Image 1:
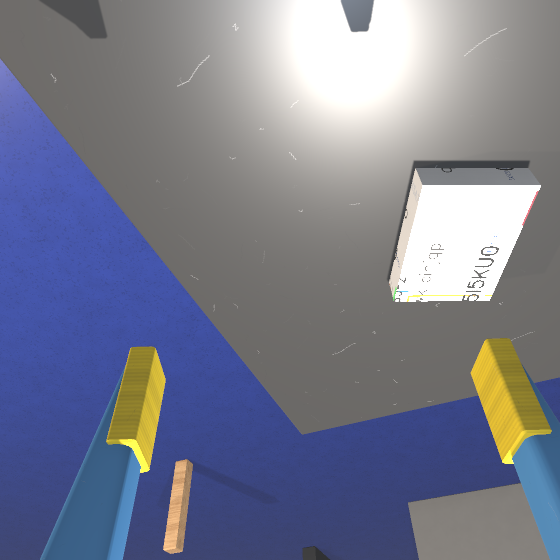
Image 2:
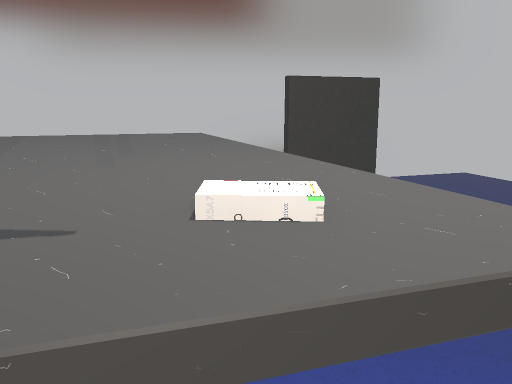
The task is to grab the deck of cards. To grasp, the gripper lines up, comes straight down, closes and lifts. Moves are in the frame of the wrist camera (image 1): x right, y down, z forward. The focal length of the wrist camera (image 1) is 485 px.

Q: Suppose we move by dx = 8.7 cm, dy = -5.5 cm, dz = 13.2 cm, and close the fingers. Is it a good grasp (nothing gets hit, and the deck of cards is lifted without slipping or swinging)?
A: Yes.

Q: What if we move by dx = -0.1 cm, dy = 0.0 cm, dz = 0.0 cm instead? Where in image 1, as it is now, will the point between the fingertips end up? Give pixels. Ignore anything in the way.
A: (317, 359)

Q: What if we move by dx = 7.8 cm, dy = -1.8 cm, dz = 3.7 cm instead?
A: (531, 290)
